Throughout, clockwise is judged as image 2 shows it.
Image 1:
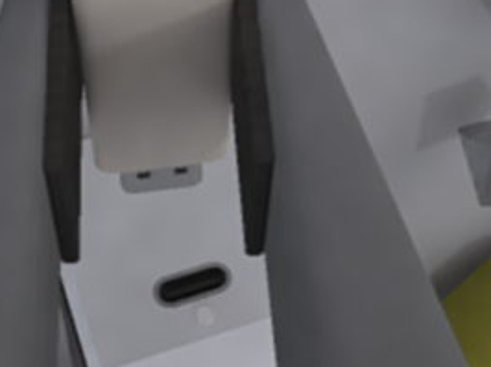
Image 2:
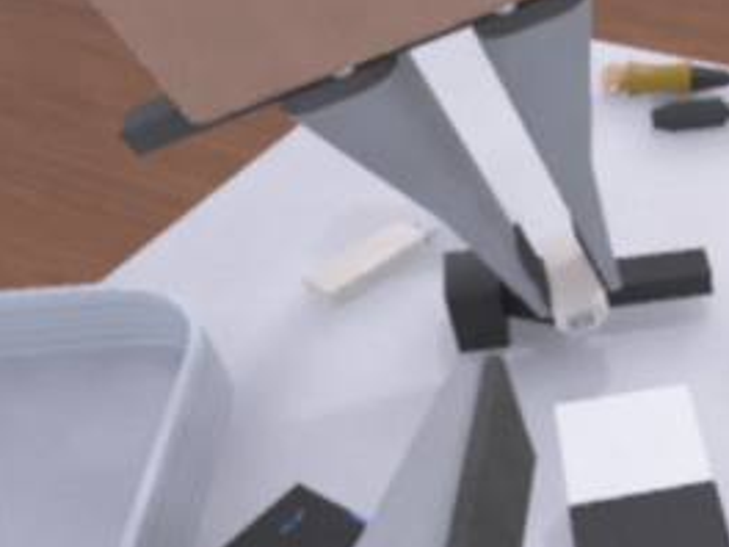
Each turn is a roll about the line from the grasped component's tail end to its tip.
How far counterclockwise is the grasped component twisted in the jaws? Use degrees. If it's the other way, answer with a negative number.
-5
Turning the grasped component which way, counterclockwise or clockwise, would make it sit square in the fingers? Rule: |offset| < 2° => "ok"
counterclockwise
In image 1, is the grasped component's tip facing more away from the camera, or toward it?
away
